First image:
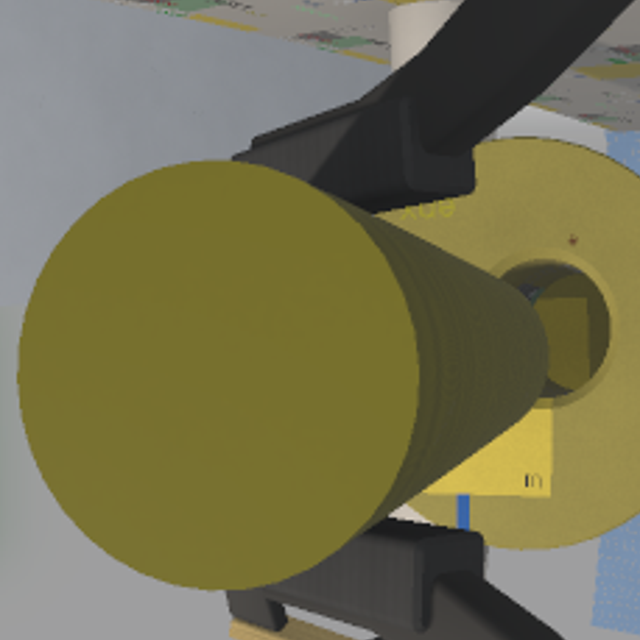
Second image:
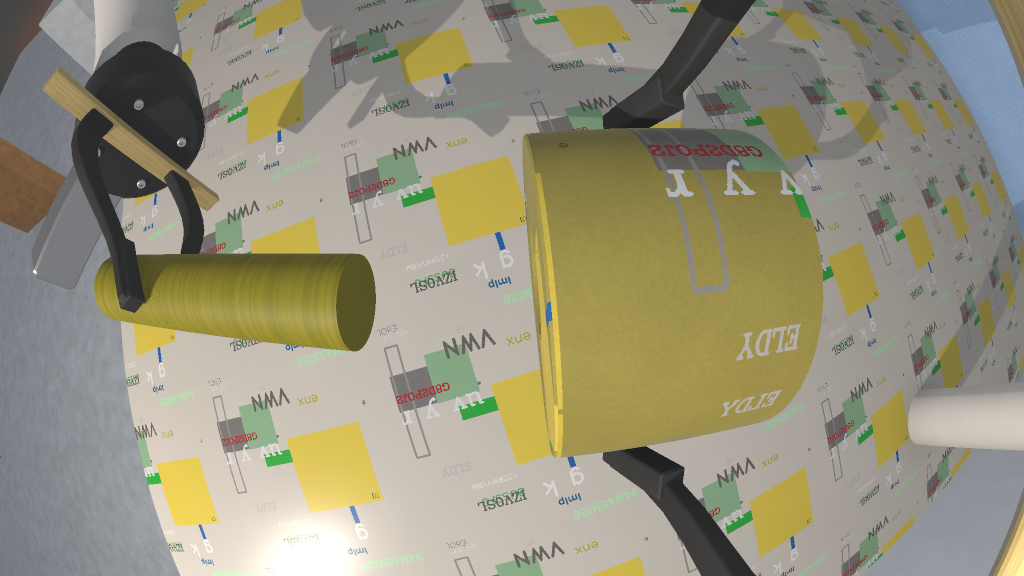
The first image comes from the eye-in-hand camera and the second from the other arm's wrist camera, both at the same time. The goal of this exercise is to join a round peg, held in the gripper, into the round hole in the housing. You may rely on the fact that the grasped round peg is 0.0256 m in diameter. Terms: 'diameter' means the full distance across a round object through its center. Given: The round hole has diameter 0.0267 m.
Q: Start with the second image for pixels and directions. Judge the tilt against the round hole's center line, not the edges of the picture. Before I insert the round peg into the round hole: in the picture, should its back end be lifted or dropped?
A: Dropped
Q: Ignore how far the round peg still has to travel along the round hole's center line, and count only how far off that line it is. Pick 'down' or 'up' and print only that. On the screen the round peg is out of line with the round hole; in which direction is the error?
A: down
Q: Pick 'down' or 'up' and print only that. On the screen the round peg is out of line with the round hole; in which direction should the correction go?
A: up
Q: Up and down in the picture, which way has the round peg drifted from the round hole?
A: Down
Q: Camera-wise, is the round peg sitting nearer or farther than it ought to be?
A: nearer
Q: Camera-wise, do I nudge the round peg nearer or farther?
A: farther
